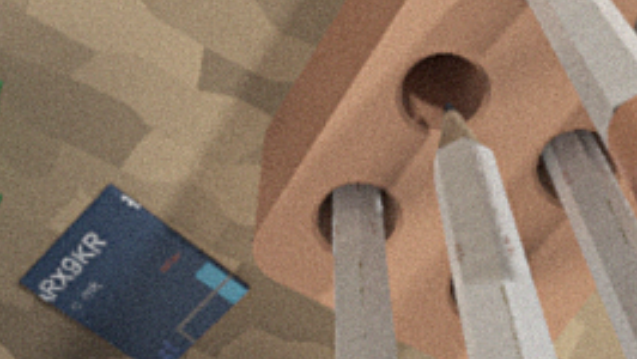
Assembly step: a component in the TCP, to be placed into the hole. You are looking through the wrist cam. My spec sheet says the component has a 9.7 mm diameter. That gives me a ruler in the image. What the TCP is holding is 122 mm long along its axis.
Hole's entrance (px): [443, 94]
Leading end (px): [447, 105]
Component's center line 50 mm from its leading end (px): [487, 261]
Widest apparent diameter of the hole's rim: 85 px
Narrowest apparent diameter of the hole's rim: 77 px
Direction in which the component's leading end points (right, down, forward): [-0.05, -0.38, 0.92]
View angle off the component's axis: 24 deg
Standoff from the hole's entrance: 0.1 mm
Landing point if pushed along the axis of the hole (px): [447, 105]
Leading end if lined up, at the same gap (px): [443, 94]
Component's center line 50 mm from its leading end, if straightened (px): [489, 262]

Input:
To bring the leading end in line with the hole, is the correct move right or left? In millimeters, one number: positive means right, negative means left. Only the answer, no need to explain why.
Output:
-0.3

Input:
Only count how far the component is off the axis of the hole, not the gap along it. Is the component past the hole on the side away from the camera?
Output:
Yes

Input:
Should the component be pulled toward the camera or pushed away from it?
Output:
pulled

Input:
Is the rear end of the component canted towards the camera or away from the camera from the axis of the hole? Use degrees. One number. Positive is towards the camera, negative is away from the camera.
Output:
0

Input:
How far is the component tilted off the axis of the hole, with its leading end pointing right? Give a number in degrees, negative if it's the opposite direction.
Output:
0
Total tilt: 0 deg
